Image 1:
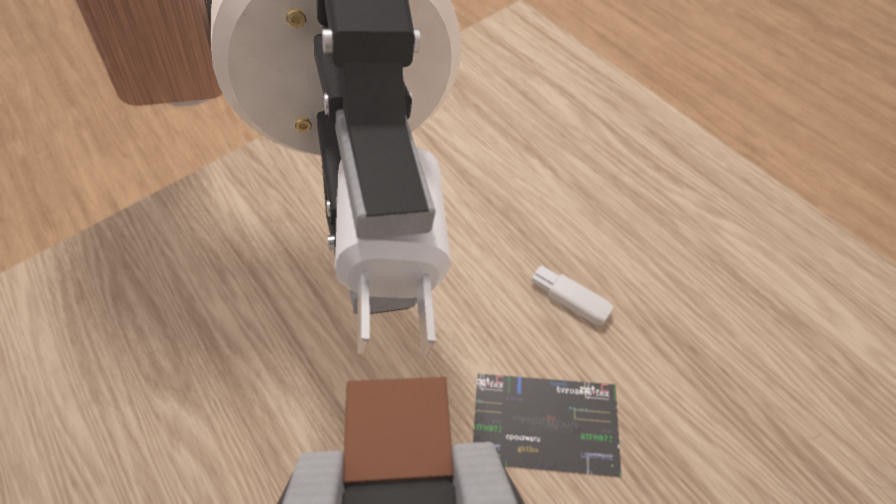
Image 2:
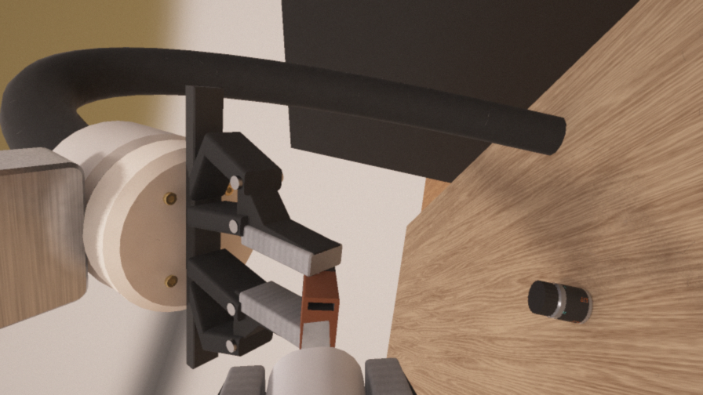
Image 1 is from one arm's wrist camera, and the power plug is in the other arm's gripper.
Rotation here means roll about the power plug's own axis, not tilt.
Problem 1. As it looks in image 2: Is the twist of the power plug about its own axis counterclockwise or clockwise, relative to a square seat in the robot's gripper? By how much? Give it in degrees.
5.1° counterclockwise
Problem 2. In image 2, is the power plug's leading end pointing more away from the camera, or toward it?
away
